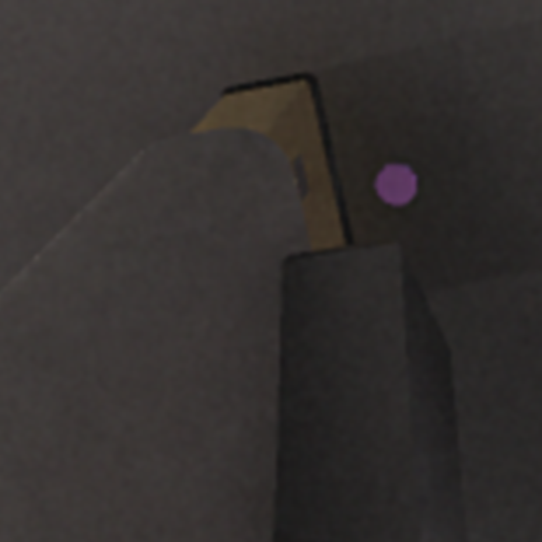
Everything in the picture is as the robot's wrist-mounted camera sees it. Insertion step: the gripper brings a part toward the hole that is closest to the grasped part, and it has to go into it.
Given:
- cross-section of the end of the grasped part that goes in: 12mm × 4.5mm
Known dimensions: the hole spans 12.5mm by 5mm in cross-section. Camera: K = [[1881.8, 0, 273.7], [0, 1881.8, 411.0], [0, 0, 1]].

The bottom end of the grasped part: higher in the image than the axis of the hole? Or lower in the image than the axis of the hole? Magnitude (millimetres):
0.1 mm lower
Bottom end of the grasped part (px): (292, 202)
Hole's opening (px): (295, 199)
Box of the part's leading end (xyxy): [222, 78, 360, 318]
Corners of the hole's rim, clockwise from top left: (218, 88), (316, 70), (369, 308), (275, 322)
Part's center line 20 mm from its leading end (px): (193, 348)
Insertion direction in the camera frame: [0.21, -0.39, 0.90]
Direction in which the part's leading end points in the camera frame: [0.21, -0.40, 0.89]
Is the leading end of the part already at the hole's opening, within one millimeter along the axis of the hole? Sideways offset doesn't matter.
Yes
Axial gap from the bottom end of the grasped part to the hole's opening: 0.2 mm
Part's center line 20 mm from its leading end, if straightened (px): (194, 346)
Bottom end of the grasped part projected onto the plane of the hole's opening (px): (293, 201)
